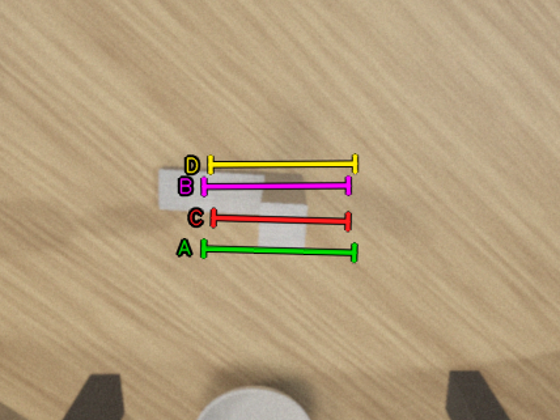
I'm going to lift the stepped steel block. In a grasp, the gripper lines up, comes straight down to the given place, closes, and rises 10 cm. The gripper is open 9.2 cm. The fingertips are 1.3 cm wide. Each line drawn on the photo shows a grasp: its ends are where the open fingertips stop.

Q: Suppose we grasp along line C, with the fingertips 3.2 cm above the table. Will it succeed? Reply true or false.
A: true
